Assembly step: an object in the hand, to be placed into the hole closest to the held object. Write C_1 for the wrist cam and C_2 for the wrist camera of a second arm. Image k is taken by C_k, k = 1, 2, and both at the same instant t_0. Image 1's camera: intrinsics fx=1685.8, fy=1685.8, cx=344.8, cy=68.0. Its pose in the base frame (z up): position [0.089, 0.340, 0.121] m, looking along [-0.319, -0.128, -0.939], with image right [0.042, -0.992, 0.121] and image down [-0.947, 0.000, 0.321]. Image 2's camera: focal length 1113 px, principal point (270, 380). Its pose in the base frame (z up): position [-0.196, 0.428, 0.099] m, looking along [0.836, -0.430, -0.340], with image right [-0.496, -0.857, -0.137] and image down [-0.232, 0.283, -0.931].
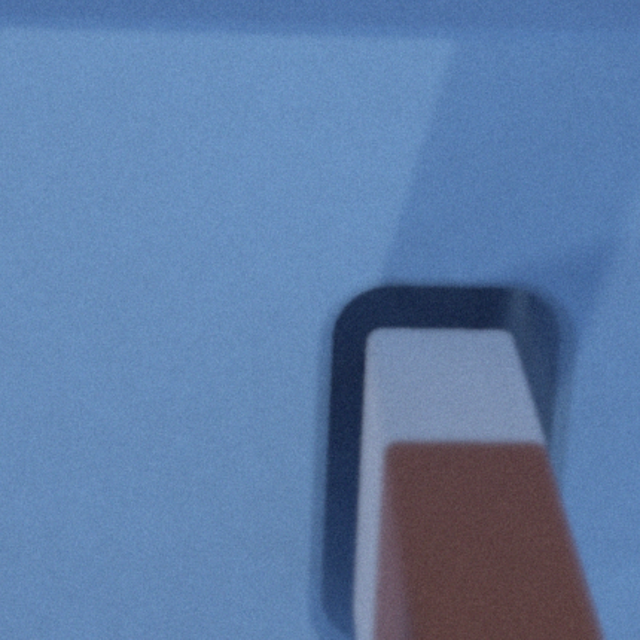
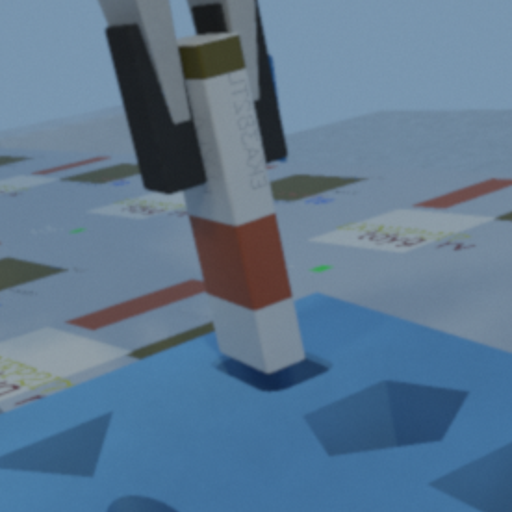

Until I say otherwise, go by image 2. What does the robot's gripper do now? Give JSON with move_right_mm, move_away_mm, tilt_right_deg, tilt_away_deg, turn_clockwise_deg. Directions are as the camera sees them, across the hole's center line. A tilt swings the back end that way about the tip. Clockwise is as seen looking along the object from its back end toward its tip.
{"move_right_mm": 1.5, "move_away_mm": -1.0, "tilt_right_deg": 0, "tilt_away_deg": 0, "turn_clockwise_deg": 0}
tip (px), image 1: (431, 477)
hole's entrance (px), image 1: (439, 478)
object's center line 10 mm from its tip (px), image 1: (446, 559)
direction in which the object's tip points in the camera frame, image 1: [-0.05, -0.32, 0.95]
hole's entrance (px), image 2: (270, 364)
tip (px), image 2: (261, 355)
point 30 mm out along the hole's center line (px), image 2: (242, 240)
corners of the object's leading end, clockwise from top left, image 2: (218, 352), (255, 337), (307, 358), (268, 374)
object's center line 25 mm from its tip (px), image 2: (239, 252)
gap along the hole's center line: 2.3 mm
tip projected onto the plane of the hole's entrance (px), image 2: (263, 364)
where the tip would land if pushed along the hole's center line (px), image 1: (428, 460)
